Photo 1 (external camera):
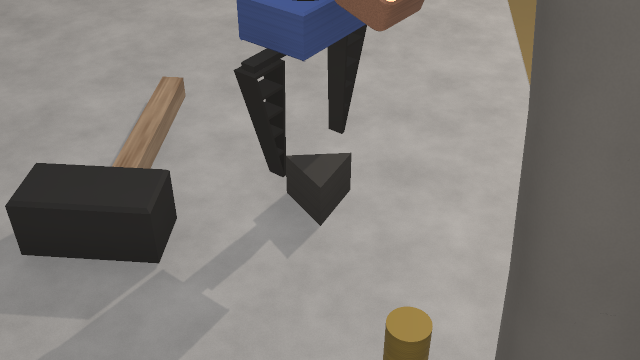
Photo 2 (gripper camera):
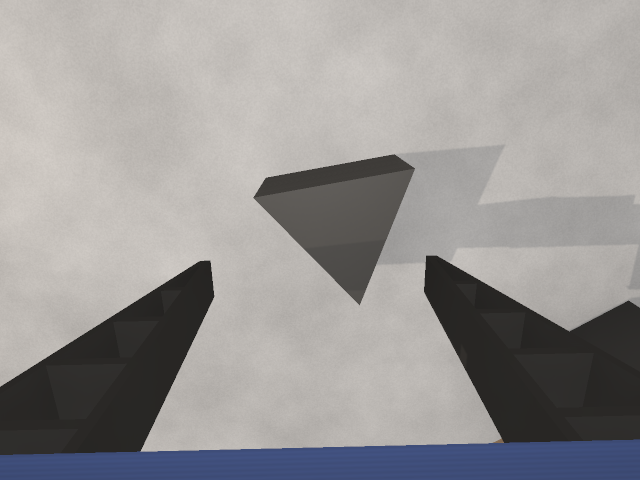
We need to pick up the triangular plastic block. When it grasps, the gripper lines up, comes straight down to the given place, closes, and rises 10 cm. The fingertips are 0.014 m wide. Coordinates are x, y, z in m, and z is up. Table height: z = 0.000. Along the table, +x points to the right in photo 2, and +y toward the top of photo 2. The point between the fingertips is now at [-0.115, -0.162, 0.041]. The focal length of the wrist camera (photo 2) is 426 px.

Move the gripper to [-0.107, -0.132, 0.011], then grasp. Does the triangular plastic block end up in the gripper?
Yes
